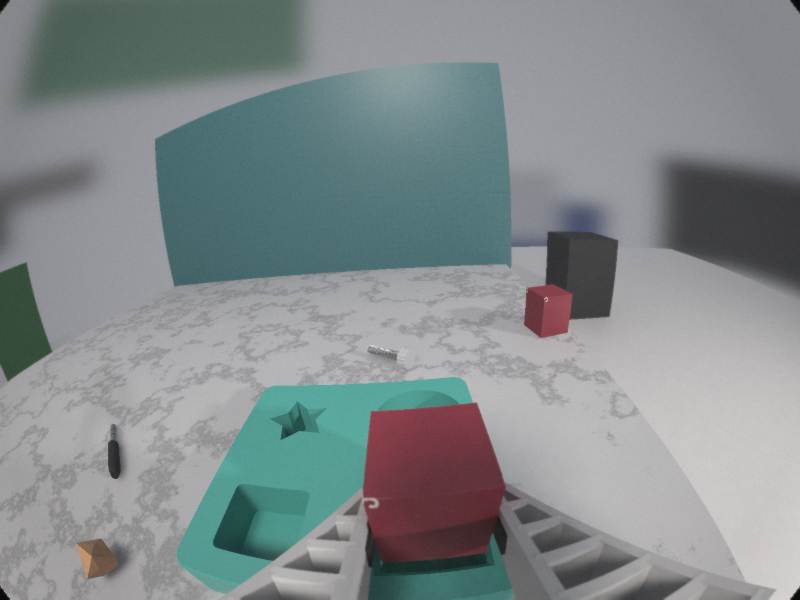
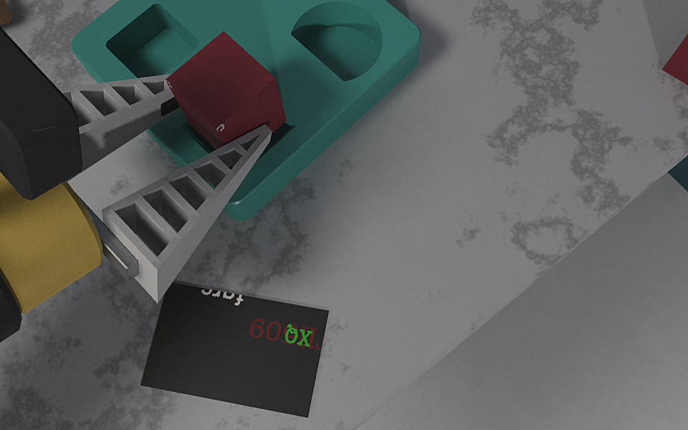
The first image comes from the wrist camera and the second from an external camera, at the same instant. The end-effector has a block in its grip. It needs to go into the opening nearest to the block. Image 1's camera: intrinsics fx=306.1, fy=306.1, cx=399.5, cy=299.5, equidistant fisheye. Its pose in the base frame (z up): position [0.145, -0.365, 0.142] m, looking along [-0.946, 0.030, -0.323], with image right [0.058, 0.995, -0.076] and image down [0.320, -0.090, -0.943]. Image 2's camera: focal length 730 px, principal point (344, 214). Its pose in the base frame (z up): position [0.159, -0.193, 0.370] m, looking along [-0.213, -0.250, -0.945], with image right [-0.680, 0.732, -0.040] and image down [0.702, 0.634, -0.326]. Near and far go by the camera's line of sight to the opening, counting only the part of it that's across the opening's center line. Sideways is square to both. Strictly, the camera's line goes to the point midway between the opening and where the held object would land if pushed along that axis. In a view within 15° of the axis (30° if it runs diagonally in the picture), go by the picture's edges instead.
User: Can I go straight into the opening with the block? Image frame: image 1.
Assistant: Yes. It's lined up and straight, so guide it straight in.
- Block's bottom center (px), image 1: (430, 519)
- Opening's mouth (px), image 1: (430, 526)
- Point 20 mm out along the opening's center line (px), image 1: (429, 500)
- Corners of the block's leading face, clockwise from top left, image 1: (384, 486), (469, 479), (486, 552), (382, 562)
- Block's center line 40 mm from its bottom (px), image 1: (429, 454)
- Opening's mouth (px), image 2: (238, 126)
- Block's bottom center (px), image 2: (237, 121)
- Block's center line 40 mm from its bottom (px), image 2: (221, 82)
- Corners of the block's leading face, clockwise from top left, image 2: (188, 121), (239, 77), (286, 120), (234, 167)
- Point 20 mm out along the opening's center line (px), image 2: (231, 108)
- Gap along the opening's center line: 5.7 mm
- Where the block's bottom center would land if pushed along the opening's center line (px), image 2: (239, 126)
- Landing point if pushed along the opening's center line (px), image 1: (430, 525)
